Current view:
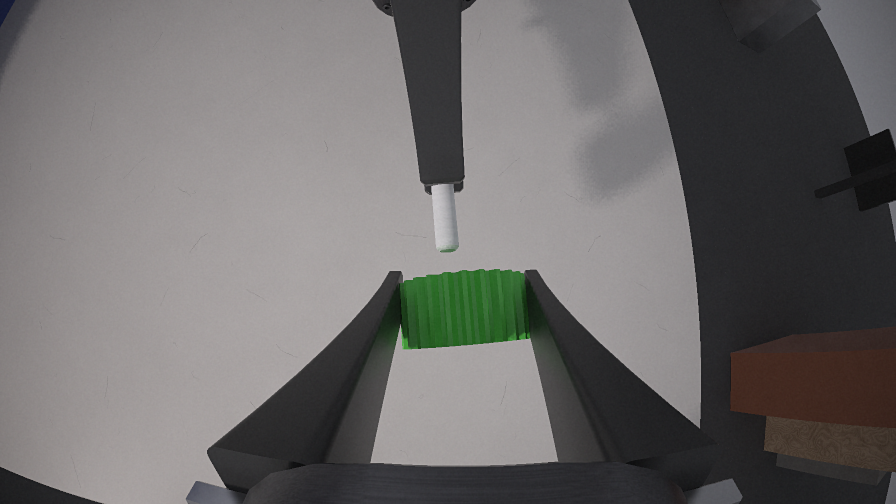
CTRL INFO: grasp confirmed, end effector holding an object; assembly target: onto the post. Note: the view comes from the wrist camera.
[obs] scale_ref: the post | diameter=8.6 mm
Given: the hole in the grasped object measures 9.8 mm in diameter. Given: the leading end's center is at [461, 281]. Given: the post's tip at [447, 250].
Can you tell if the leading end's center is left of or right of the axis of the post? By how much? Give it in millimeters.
4.0 mm right

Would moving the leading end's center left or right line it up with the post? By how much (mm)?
4.0 mm left

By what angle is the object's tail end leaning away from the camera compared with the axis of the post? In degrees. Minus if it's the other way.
-1

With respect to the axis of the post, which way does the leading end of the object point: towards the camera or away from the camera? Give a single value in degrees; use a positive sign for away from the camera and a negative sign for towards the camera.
+1

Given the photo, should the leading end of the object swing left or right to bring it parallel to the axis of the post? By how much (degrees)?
0°
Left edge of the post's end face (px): [439, 251]
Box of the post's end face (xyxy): [439, 248, 455, 252]
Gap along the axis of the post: 11.5 mm
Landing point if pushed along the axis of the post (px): [458, 251]
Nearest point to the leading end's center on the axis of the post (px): [450, 281]
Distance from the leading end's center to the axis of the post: 4.9 mm
